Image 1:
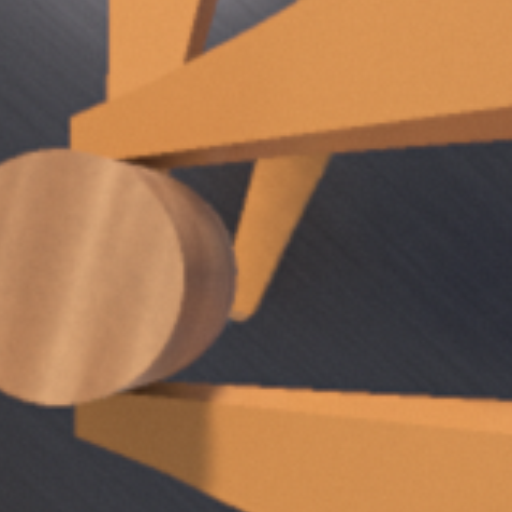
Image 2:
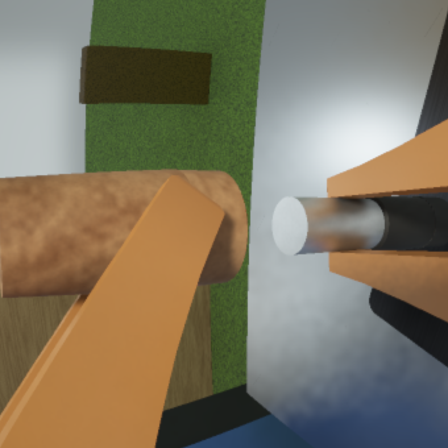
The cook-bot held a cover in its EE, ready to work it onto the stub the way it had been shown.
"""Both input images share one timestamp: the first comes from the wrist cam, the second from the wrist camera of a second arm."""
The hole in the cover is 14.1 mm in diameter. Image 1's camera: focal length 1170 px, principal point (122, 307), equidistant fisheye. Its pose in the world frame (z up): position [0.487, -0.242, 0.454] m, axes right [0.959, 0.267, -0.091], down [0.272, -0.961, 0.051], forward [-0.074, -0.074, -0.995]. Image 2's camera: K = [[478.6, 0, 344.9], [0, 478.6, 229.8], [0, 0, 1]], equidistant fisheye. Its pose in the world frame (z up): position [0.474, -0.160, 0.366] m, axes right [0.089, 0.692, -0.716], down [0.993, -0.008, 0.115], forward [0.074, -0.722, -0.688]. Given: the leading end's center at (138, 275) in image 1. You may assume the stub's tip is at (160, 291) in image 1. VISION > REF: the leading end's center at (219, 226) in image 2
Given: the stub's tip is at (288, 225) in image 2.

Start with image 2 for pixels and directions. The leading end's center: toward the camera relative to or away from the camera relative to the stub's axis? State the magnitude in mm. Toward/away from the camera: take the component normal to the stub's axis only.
Toward, 2.0 mm
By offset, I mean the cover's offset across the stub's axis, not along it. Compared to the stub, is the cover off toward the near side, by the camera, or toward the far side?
Toward the near side, 2.0 mm.
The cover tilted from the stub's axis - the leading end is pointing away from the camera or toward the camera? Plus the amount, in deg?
0 deg
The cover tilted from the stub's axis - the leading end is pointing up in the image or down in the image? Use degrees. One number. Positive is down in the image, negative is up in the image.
-1
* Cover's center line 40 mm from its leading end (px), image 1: (69, 277)
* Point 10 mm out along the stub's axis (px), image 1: (148, 292)
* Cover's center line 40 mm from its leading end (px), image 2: (23, 236)
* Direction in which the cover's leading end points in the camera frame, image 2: [0.72, -0.05, 0.69]
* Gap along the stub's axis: 19.8 mm
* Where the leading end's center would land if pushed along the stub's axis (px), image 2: (294, 224)
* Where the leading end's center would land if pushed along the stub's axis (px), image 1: (162, 276)
